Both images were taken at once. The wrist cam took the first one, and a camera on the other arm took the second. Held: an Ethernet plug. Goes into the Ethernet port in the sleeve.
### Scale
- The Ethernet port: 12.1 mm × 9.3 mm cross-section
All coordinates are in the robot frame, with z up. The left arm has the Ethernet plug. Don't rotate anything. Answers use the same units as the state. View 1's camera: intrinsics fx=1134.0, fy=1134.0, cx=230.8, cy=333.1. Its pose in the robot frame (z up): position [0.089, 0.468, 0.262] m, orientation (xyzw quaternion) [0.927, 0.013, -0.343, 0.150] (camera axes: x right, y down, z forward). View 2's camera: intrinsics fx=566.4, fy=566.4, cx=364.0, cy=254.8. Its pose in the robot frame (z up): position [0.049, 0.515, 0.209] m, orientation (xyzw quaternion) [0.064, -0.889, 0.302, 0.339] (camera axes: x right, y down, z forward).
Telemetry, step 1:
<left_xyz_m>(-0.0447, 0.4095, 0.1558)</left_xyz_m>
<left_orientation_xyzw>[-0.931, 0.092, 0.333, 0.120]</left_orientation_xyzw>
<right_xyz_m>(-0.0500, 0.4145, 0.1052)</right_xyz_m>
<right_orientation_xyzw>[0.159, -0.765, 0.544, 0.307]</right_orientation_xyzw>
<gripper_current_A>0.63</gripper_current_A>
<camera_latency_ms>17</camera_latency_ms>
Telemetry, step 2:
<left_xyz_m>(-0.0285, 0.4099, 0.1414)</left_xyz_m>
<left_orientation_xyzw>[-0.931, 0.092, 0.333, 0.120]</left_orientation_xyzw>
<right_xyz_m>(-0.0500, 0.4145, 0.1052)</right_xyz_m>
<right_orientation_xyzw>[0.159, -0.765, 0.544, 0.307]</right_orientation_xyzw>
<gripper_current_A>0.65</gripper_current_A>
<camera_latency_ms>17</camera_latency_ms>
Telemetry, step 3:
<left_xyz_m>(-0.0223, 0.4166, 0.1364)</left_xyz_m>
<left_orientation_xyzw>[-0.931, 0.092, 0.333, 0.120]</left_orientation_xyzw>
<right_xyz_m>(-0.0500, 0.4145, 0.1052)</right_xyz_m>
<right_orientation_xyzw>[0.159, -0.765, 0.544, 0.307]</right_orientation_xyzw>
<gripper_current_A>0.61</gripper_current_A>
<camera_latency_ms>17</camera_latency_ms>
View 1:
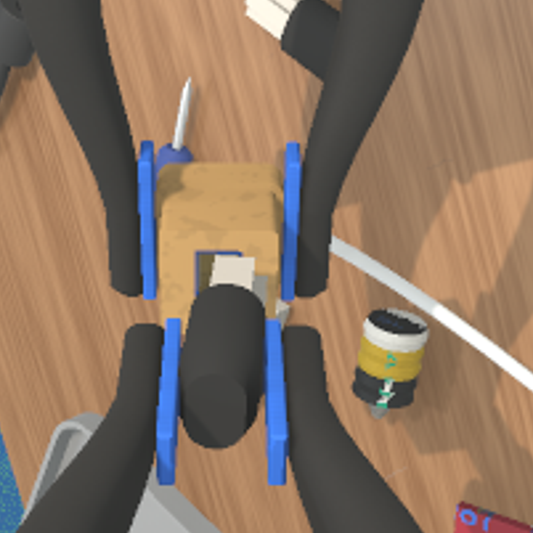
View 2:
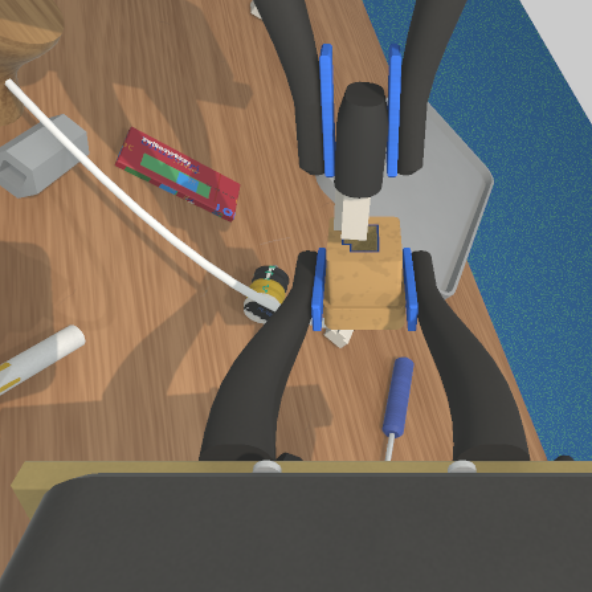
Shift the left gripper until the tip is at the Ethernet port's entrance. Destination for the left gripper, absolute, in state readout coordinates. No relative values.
(-0.0287, 0.4156, 0.1331)
